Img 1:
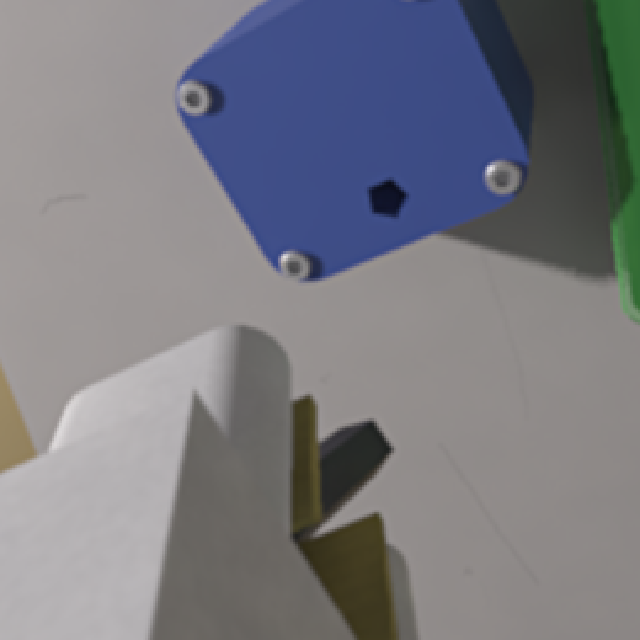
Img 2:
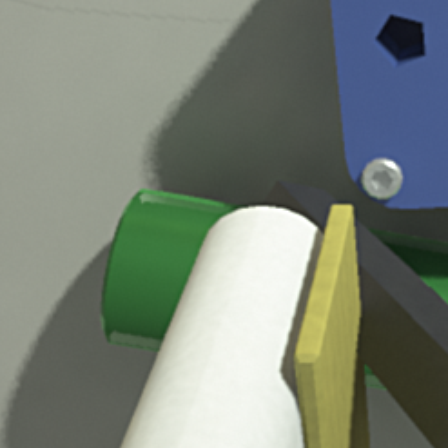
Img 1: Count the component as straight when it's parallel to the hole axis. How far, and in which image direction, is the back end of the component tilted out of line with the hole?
15° to the left
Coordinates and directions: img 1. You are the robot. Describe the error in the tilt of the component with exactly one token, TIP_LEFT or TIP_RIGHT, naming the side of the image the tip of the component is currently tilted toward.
TIP_RIGHT
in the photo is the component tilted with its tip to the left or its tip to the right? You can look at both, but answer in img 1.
right
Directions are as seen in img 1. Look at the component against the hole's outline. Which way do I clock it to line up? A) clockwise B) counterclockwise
B
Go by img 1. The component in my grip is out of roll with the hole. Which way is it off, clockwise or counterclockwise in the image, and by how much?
Clockwise, by 3°.
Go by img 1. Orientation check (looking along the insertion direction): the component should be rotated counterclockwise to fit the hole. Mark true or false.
True
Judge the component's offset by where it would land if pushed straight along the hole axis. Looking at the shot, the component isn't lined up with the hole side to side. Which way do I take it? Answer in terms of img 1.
Left
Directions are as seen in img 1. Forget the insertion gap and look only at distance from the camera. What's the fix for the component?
Move it toward the camera.
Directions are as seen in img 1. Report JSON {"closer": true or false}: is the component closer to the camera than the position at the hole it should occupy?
{"closer": false}
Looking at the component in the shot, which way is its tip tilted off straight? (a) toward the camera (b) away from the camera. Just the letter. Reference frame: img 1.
b
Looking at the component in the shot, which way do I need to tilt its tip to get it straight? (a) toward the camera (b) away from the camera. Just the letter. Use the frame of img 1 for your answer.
a
